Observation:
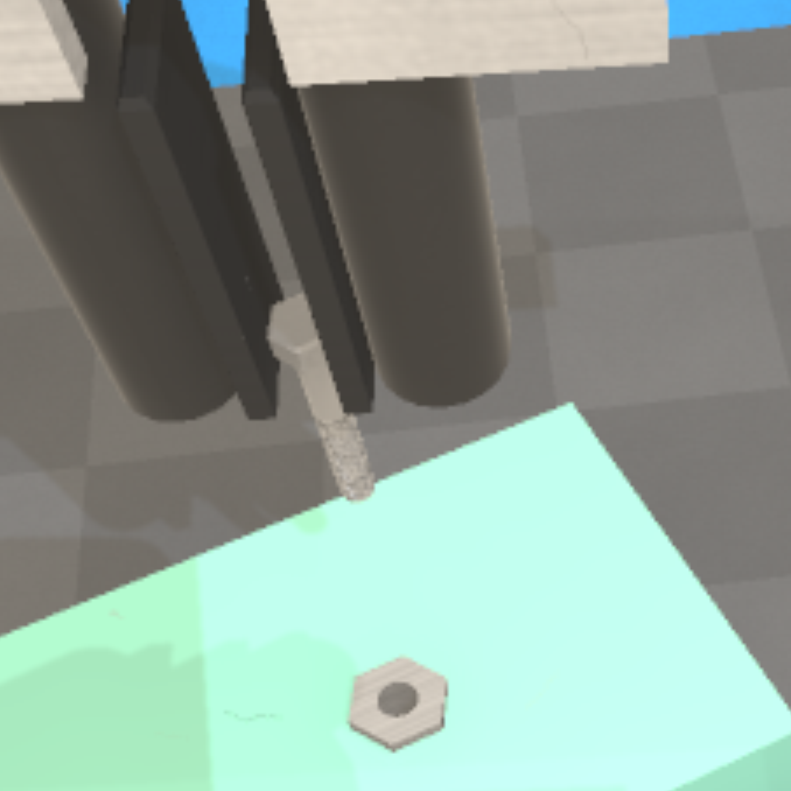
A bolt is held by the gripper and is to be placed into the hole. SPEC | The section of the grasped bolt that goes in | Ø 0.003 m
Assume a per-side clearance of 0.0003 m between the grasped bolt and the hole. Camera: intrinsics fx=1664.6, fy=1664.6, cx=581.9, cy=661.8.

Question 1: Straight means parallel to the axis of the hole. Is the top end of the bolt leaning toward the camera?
Yes
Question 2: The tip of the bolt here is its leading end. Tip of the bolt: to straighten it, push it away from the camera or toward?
Toward
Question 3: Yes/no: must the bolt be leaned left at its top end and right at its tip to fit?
no
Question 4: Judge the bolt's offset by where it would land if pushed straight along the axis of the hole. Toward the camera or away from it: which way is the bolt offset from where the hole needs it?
Away
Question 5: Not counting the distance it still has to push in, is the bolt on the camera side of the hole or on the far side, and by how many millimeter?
On the far side, 9 mm.
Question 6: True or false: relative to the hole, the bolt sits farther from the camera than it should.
True
